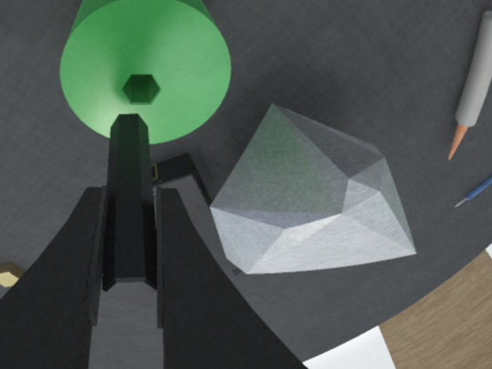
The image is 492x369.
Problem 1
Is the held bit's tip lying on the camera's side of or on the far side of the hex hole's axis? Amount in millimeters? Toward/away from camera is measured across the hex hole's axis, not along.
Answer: far side, 6.2 mm
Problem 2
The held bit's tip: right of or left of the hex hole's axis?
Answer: left
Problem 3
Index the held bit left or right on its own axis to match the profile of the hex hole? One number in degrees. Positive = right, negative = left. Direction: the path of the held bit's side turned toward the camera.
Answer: 2
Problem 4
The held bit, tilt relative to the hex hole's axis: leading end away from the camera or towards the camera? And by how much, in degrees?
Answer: away, 1°
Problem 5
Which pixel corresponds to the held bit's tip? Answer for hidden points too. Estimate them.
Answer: (129, 125)
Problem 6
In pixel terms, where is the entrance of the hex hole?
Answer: (141, 89)
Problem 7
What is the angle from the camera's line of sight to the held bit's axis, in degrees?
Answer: 37°
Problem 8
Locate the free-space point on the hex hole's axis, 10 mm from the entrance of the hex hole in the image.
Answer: (142, 112)
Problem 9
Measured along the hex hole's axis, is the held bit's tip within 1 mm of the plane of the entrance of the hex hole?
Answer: no
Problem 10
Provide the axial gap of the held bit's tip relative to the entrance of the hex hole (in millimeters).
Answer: 7.1 mm
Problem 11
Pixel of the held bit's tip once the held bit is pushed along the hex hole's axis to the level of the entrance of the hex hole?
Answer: (129, 109)
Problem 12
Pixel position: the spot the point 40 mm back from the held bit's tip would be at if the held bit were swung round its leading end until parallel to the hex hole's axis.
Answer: (131, 266)
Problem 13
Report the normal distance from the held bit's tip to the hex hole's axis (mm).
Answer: 7.0 mm
